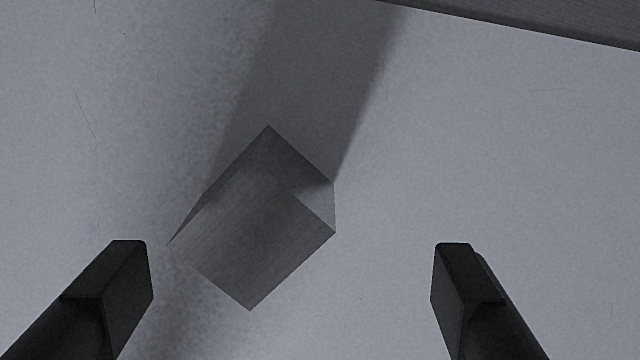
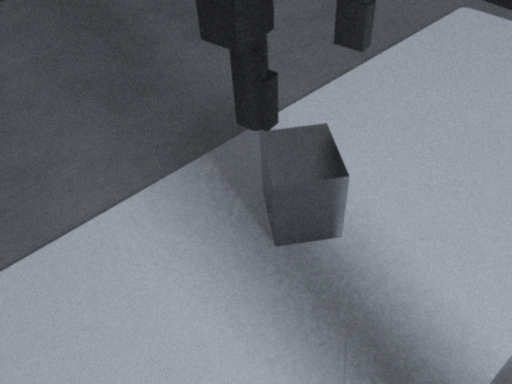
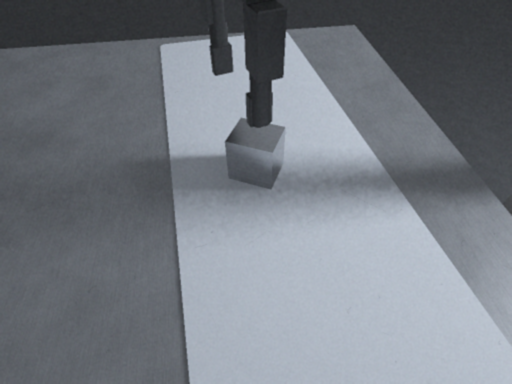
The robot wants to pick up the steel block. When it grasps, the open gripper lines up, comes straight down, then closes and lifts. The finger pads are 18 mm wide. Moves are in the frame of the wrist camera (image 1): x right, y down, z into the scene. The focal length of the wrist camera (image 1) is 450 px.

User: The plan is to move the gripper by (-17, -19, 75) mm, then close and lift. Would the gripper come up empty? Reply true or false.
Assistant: false

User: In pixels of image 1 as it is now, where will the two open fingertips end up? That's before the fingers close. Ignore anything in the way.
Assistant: (174, 197) and (354, 198)

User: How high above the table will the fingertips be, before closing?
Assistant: 11 mm

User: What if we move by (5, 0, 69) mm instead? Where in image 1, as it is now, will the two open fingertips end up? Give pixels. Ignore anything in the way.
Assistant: (218, 239) and (403, 241)

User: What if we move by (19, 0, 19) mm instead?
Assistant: (228, 259) and (474, 261)

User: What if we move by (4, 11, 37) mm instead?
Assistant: (199, 278) and (419, 280)

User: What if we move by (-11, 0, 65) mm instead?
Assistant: (180, 241) and (369, 242)

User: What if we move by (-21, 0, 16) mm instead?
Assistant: (105, 261) and (356, 263)

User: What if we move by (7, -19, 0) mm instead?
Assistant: (174, 207) and (455, 209)

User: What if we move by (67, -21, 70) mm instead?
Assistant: (357, 193) and (543, 195)
